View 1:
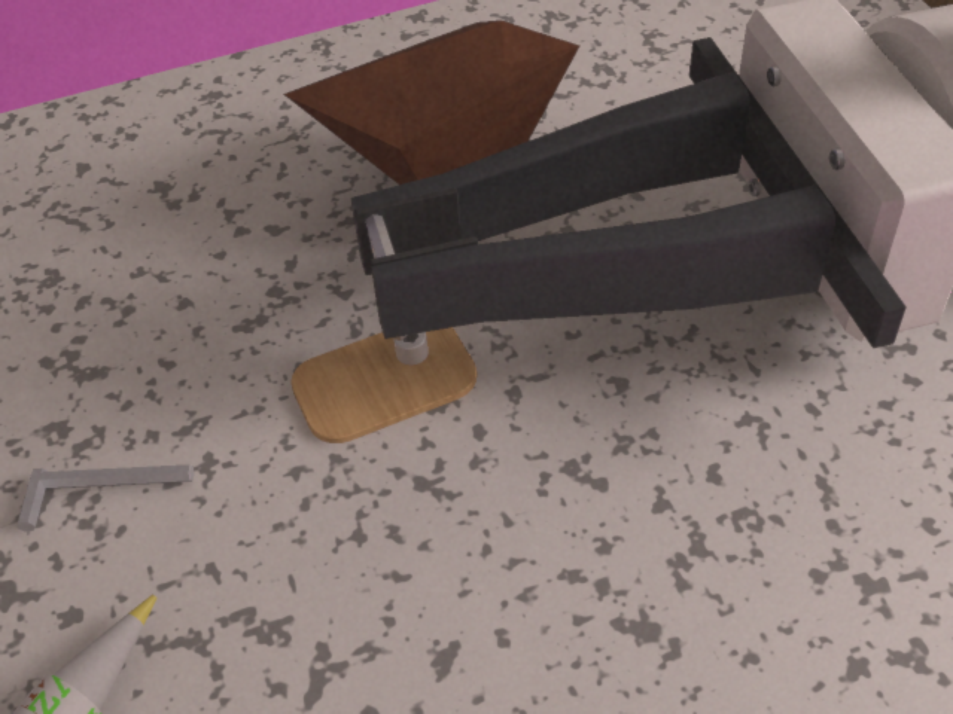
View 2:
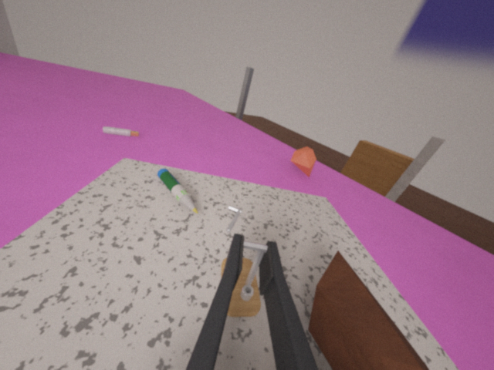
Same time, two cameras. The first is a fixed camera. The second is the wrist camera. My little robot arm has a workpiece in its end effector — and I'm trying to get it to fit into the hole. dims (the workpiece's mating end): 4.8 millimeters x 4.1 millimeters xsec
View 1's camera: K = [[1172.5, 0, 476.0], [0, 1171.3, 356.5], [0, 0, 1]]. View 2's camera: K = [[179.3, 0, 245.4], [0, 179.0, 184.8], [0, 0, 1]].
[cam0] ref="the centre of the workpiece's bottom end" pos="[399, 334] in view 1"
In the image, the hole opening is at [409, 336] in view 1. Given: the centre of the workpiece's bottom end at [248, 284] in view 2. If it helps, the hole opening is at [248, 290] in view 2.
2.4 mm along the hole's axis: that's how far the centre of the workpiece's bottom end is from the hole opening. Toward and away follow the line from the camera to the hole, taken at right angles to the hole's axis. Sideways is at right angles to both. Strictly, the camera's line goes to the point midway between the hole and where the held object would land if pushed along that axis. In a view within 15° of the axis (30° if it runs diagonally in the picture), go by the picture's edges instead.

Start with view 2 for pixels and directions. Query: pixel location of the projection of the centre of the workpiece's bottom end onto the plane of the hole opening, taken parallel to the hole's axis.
[247, 286]

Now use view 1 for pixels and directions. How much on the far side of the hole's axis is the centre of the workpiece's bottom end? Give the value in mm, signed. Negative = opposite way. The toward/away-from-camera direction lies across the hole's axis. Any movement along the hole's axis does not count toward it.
-1.2

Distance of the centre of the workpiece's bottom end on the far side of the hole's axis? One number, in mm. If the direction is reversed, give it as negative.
-1.2

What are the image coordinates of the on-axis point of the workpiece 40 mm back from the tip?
[375, 225]

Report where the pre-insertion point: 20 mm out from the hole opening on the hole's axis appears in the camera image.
[402, 283]

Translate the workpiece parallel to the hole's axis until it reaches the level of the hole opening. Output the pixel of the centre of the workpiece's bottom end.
[400, 341]

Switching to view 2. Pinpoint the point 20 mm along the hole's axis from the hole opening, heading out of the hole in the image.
[255, 274]

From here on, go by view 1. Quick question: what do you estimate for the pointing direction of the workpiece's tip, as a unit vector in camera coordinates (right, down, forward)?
[0.09, 0.63, 0.77]

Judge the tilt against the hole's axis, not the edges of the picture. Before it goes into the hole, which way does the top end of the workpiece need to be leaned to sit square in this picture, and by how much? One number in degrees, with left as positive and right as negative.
-2°

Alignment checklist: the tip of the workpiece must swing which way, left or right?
left

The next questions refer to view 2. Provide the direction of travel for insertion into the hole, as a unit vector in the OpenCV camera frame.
[-0.25, 0.84, 0.49]

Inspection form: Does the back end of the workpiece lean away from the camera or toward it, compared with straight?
The back end leans 2° away from the camera.
